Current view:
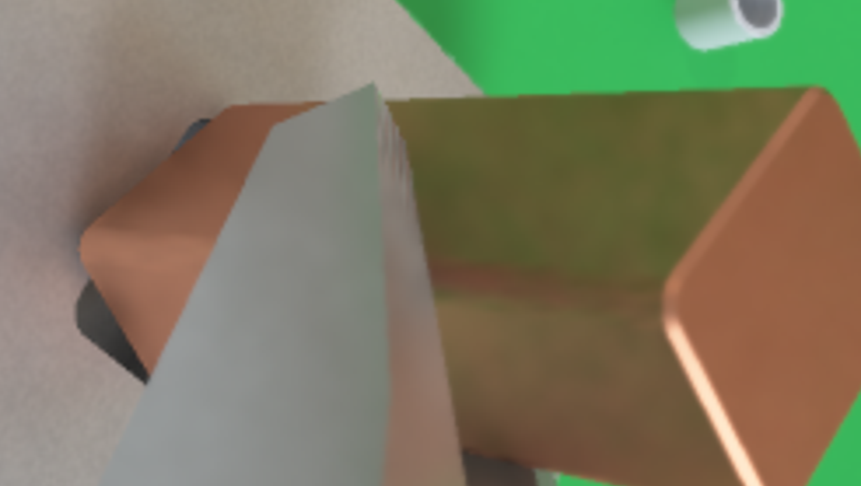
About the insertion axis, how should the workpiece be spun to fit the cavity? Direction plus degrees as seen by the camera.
CCW 18°
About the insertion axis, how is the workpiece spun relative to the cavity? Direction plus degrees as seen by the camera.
CW 18°
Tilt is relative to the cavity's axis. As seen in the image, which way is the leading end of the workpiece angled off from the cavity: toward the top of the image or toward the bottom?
bottom
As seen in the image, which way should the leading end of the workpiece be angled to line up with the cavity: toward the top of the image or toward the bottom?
top
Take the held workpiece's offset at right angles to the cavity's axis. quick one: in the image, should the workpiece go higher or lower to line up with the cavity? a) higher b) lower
b
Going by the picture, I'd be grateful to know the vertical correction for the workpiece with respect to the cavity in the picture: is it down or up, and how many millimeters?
Down, 2.4 mm
